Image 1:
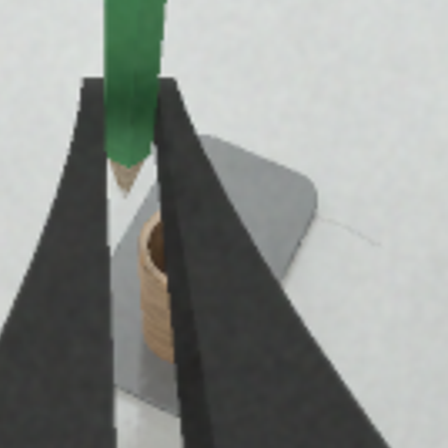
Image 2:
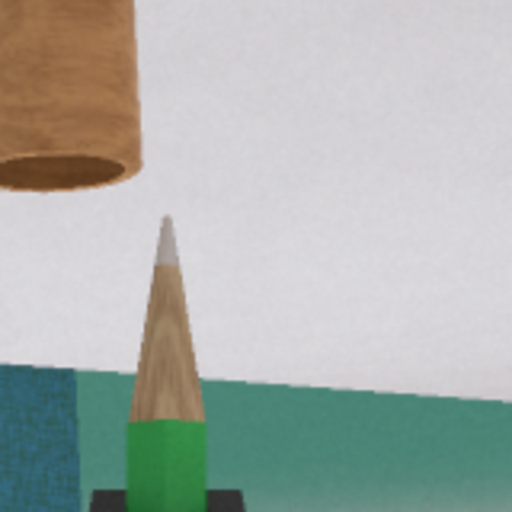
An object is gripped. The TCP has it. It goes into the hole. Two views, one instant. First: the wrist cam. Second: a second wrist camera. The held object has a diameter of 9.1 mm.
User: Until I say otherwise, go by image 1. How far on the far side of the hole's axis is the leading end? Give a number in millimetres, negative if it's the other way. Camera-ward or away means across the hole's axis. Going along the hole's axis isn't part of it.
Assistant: 9

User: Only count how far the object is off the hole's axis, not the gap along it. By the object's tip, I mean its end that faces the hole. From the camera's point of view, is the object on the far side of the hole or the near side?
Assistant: The far side

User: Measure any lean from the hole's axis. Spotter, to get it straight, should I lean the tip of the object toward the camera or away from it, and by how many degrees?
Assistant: Toward the camera, 3.5°
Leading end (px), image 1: (124, 196)
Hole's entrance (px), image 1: (186, 245)
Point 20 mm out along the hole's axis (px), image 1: (187, 194)
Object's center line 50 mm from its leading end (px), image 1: (131, 54)
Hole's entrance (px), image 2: (53, 173)
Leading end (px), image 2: (167, 216)
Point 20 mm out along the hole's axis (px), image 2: (62, 379)
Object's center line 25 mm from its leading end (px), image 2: (167, 460)
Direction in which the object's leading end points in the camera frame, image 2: [0.00, -0.98, 0.20]
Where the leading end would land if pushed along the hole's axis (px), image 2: (165, 188)
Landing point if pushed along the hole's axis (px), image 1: (125, 203)

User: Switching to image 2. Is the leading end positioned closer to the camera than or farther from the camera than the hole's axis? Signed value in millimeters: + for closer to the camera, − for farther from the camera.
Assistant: -9

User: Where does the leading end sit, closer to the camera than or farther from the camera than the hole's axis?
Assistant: Farther

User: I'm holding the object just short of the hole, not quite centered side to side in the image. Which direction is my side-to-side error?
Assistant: Rightward.

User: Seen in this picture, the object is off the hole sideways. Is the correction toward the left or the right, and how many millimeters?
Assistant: Toward the left, 11 mm
